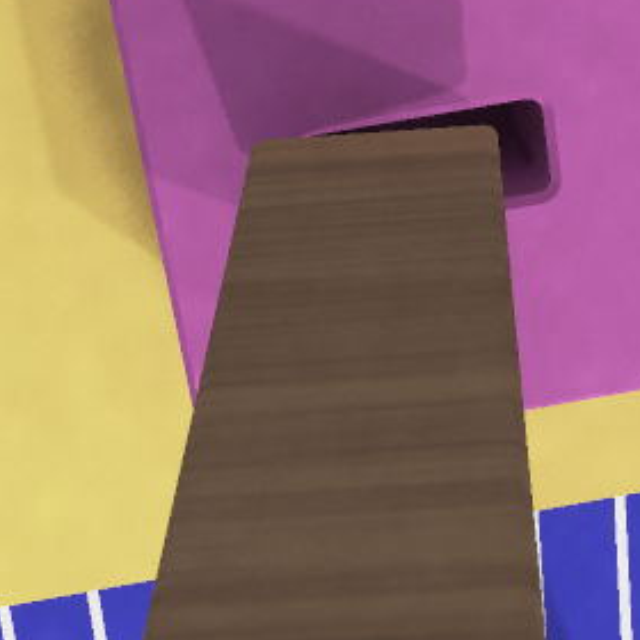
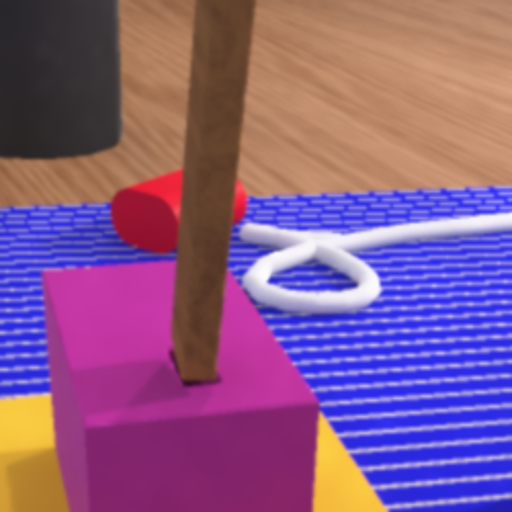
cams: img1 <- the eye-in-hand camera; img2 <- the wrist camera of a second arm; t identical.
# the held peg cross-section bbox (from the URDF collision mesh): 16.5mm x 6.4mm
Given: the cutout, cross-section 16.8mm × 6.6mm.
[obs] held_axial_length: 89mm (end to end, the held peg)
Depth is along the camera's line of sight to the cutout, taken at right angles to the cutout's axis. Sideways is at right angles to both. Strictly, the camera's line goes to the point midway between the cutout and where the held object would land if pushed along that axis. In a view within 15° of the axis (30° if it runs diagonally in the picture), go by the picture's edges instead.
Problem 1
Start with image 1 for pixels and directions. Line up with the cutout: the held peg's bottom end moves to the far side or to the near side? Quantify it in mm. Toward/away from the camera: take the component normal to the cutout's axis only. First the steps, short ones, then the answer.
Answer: Image 1: tip at [376, 178], cutout at [429, 166]
Image 2: tip at [192, 355], cutout at [192, 364]
Let g be the gap along the axis, d the offset away from image 1's camera, and s the offset to the right in image 1
s ≈ -3.6 mm
In image 1 it looks -0.8 mm out along the axis: 0.27 g + 0.96 d + 0.04 s = -0.8
In image 2 it looks 1.7 mm out along the axis: 0.9 g + 0.2 d + 0.39 s = 1.7
Solving: g = 3.8 mm, d = -1.8 mm
So: far side, 1.8 mm

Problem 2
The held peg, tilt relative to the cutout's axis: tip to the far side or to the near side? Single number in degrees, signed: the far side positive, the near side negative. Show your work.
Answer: Tip at [376, 178]
50 mm back along its center line: [357, 516]
If it were straight, that would be at [478, 444]
The difference has a component of 21.4 px to the far side
At about 19.64 px/mm, that's 21.4 / 19.64 = 1.1 mm
Its back end leans asin(1.1 / 50) = 1° that way, so its tip points to the near side
So: -1

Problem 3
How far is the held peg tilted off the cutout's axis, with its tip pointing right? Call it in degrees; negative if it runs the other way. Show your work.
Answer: Tip at [376, 178]
50 mm back along its center line: [357, 516]
If it were straight, that would be at [478, 444]
The difference has a component of 140.7 px left
At about 21.21 px/mm, that's 140.7 / 21.21 = 6.6 mm
Its back end leans asin(6.6 / 50) = 8° that way, so its tip points right
So: 8

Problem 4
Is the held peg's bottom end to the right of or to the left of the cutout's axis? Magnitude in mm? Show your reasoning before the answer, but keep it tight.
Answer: Tip at [376, 178], cutout at [429, 166]
Gap along the axis ≈ 3.8 mm
Pushed straight in, it lands at [371, 165]
Its miss has a component of 52.1 px left
Scale that way ≈ 14.56 px/mm
Offset = 52.1 / 14.56 = 3.6 mm
So: left, 3.6 mm

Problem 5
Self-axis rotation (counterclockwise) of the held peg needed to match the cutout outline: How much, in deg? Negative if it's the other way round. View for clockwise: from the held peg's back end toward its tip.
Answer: 4

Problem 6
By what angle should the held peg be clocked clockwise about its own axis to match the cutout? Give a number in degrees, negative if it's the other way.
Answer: -4

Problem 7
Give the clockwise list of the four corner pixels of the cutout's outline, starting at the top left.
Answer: [301, 139], [542, 98], [553, 192], [317, 233]

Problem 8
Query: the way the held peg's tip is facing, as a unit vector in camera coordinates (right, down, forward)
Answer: [0.00, -0.50, 0.87]

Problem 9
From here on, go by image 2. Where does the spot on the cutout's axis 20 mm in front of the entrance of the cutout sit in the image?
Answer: [191, 263]

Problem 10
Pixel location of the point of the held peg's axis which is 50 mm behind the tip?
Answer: [217, 82]

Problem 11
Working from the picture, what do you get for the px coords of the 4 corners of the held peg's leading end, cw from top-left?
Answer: [169, 332], [203, 332], [216, 379], [181, 380]

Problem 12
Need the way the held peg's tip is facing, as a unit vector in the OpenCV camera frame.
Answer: [-0.10, 0.79, 0.61]

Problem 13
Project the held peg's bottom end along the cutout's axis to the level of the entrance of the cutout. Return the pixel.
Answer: [192, 373]
